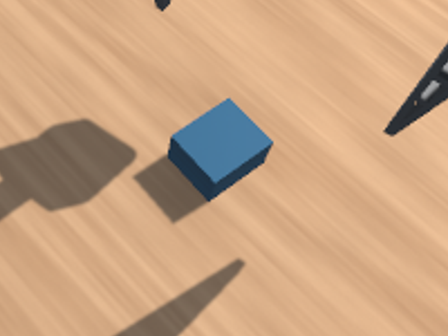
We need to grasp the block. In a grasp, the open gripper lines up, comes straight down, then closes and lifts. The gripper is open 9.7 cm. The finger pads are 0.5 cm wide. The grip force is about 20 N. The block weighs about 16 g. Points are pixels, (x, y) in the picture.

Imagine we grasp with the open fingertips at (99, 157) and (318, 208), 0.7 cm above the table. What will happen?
It slips out as the fingers close.
